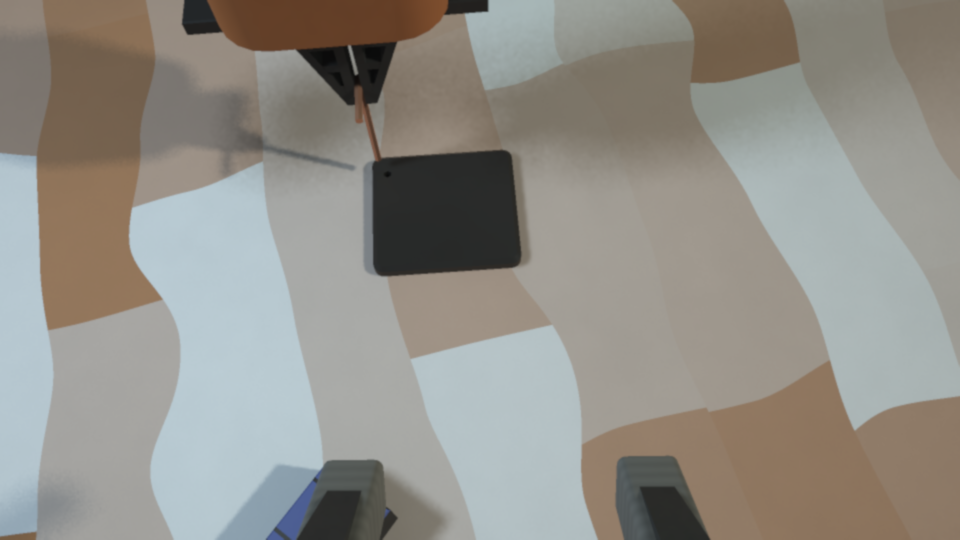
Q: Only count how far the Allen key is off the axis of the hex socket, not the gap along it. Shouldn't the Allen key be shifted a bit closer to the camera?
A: Yes

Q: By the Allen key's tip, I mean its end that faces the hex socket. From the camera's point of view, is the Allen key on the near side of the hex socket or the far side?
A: The far side.

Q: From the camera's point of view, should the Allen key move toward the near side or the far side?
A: Toward the near side.

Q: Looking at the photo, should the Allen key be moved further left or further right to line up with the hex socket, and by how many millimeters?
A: Further right, 2.3 mm

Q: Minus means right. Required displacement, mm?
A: -2.3 mm

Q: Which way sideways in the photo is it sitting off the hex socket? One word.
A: left
